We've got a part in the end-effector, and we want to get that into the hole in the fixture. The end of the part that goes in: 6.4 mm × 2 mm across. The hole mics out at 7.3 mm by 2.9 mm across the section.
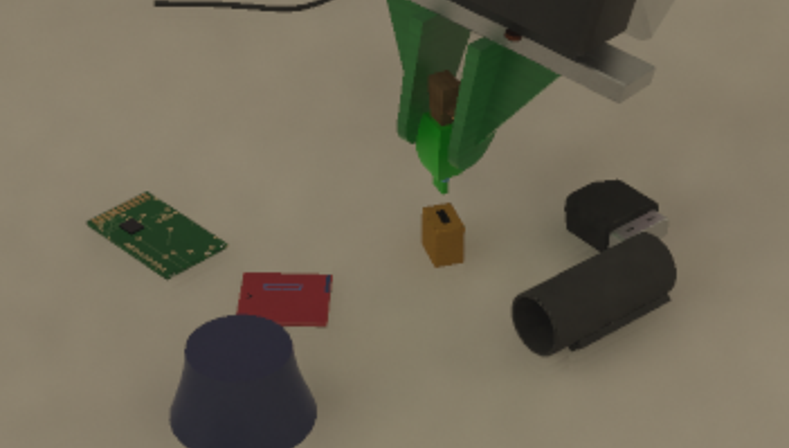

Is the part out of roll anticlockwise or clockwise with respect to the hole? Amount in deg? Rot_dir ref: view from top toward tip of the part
Hard to tell from this view: probably between 0 degrees and 43 degrees anticlockwise. I'd look again from closer, or from another side.
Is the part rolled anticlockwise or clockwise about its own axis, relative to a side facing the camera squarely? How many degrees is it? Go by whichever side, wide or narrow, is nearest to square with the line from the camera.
Can't tell exactly from this view: probably between 4 degrees anticlockwise and 47 degrees anticlockwise. I'd look again from closer, or from another side.
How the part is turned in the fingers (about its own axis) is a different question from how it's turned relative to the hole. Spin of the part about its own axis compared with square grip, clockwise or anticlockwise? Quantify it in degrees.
Unclear from this view: somewhere between 60 degrees clockwise and 16 degrees clockwise. I'd look again from closer, or from another side.
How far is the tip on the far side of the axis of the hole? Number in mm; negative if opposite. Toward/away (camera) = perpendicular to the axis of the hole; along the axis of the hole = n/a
1.7
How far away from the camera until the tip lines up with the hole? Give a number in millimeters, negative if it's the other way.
-1.7
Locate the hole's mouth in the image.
(443, 216)
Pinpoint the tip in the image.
(440, 188)
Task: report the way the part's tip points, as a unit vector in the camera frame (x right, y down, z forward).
[-0.02, 0.71, 0.70]
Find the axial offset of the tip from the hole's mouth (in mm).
8.9
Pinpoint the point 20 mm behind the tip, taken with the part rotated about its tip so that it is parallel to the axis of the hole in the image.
(441, 131)
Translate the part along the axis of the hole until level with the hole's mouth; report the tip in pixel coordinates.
(439, 213)
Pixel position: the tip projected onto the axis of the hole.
(444, 192)
